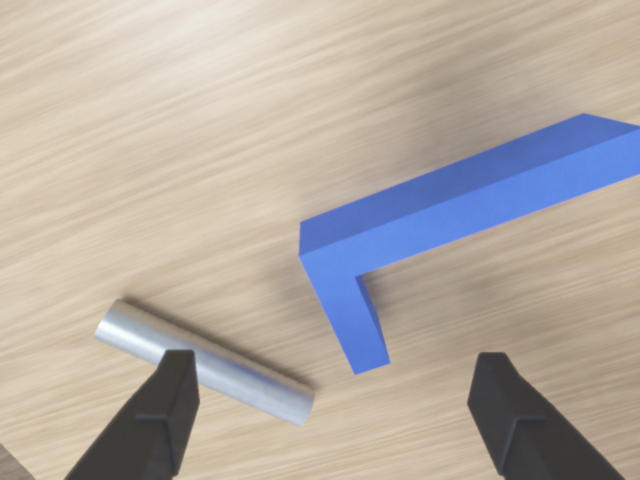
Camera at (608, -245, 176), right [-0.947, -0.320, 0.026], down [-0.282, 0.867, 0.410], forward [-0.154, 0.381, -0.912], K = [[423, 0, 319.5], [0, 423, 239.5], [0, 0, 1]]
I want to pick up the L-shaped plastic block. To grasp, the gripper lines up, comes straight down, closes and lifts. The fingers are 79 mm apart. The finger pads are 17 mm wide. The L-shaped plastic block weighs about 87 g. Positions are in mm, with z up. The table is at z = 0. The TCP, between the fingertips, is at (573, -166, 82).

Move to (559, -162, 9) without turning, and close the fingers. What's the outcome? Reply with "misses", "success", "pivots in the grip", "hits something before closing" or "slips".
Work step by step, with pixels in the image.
Open fingertips: (266, 278) and (439, 280)
Their height above the table: 9 mm
Way in: clear.
The fingers overlap it by 26 mm from their tips.
Width at the pads: 25 mm
Once gripped, the pads press on it head-on.
Weight: about 87 g
Center of mass: (423, 230), 42 mm horizontally from the middle of where it's gripped
The pads can hold that.
Answer: success

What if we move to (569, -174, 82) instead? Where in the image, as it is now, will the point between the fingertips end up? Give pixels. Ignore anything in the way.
(361, 361)
